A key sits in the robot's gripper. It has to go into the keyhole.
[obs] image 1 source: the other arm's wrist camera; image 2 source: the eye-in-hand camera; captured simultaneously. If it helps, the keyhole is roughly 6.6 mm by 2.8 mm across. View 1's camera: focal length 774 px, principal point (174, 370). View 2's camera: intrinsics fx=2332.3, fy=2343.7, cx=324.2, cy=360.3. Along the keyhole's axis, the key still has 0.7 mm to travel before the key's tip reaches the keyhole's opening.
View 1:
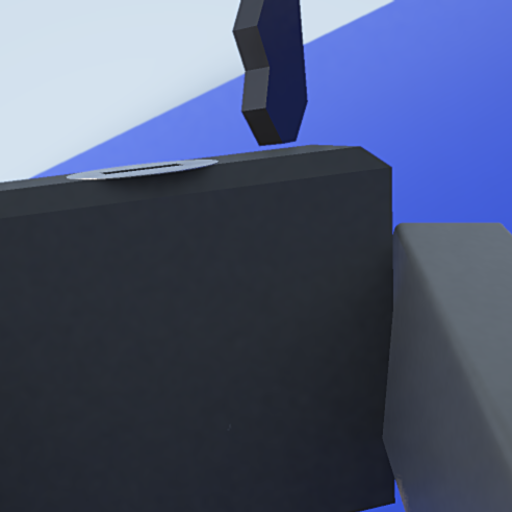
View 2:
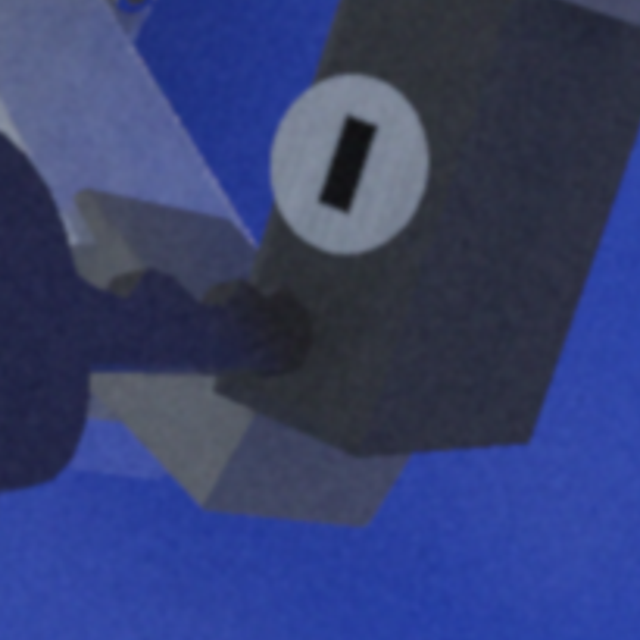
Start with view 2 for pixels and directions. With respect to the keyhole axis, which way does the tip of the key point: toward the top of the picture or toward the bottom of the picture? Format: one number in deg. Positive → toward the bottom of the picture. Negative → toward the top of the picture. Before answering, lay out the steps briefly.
Tip at (296, 330)
30 mm back along its center line: (60, 314)
If it were straight, that would be at (47, 324)
The difference has a component of 11.6 px toward the top of the picture
At about 17.17 px/mm, that's 11.6 / 17.17 = 0.7 mm
Its back end leans asin(0.7 / 30) = 1° that way, so its tip points toward the bottom of the picture
Answer: +1
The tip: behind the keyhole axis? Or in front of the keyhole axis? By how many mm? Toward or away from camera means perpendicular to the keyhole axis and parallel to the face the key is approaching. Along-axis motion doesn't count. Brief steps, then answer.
View 2: tip at (296, 330), keyhole at (348, 164)
View 1: tip at (277, 143), keyhole at (142, 169)
Let g be the gap along the axis, d the offset away from view 2's camera, and s the offset downward in view 2
s ≈ 11.8 mm
In view 2 it looks 1.8 mm out along the axis: 0.47 g + 0.88 d - 0.07 s = 1.8
In view 1 it looks 0.9 mm out along the axis: 1.0 g - 0.06 d + 0.03 s = 0.9
Solving: g = 0.7 mm, d = 2.6 mm
Answer: 2.6 mm behind
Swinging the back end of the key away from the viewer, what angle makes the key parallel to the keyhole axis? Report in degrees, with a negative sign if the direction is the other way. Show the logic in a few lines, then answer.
If it were straight, the key would be seen about 29° from end-on
It's seen about 27° from end-on
Its back end leans 29 - 27 = 2° toward the viewer, so its tip points away from the viewer
Answer: +2
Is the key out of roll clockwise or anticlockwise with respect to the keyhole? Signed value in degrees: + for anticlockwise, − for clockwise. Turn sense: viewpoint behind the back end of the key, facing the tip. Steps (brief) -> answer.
Across its tip, its midline runs from (294, 317) to (298, 343)
Matched to the keyhole, that would run from (300, 317) to (292, 343)
So it's rolled about 32° anticlockwise
Answer: +32
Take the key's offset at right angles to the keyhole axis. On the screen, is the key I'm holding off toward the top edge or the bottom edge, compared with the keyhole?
bottom
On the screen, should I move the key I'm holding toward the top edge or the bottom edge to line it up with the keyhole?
top
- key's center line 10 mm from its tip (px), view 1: (266, 15)
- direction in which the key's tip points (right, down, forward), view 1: [0.13, 0.94, 0.30]
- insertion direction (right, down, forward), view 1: [0.10, 0.94, 0.32]
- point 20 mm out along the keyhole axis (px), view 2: (197, 140)
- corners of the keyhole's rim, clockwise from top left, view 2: (346, 113), (379, 125), (349, 215), (317, 202)
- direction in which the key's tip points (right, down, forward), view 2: [0.45, 0.02, 0.89]
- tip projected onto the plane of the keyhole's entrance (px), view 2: (301, 330)
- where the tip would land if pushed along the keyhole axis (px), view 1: (278, 152)
